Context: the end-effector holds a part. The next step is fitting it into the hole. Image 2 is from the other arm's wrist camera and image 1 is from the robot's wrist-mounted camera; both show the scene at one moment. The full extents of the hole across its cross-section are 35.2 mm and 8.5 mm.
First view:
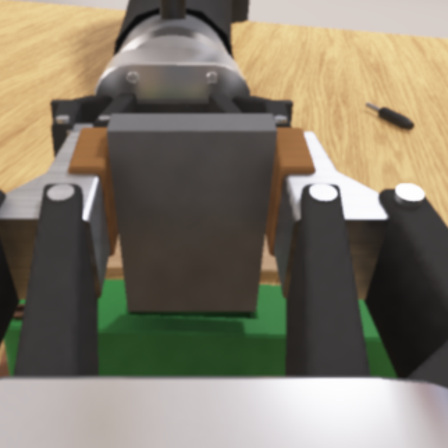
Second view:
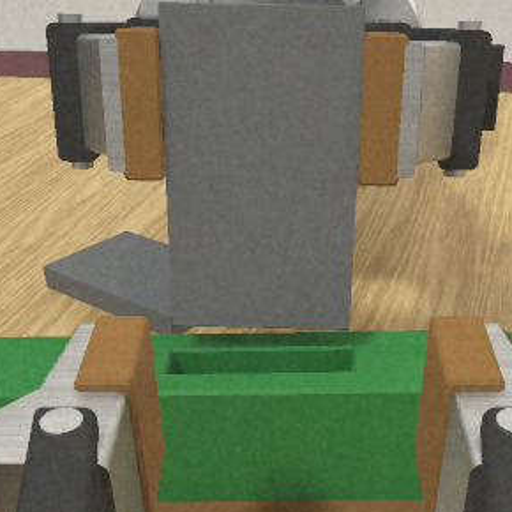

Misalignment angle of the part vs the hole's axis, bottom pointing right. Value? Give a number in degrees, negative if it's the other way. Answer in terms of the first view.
2

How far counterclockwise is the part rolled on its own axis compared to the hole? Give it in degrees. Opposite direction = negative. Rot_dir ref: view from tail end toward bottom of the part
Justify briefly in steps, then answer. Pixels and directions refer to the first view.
Across its bottom, its midline runs from (128, 301) to (255, 301)
Matched to the hole, that would run from (128, 301) to (255, 301)
So it's rolled about 0°
Answer: 0

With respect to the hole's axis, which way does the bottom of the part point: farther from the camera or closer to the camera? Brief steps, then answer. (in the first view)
If it were straight, the part would be seen about 50° from end-on
It's seen about 40° from end-on
Its tail end leans 50 - 40 = 10° closer to the camera, so its bottom points farther from the camera
Answer: farther

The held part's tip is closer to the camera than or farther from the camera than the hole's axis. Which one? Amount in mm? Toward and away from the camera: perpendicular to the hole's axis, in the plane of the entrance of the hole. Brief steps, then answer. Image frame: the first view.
The first view: bottom at (191, 301), hole at (191, 304)
The second view: bottom at (261, 322), hole at (260, 359)
Let g be the gap along the axis, d the offset away from the first view's camera, and s the offset to the right in the first view
s ≈ 0.0 mm
In the first view it looks 0.8 mm out along the axis: 0.76 g + 0.65 d = 0.8
In the second view it looks 7.2 mm out along the axis: 0.86 g - 0.51 d + 0.07 s = 7.2
Solving: g = 5.4 mm, d = -5.1 mm
Answer: 5.1 mm closer
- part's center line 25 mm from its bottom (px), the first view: (191, 232)
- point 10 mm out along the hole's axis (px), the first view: (193, 276)
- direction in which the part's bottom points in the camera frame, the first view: [0.00, 0.79, 0.61]
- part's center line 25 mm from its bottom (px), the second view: (262, 190)
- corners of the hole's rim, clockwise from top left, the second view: (172, 349), (351, 347), (353, 370), (166, 372)
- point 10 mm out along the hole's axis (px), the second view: (257, 313)
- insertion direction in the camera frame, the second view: [0.03, 0.82, 0.57]
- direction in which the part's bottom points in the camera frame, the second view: [-0.02, 0.90, 0.43]
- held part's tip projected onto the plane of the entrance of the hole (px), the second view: (263, 346)
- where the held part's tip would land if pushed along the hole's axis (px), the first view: (191, 317)
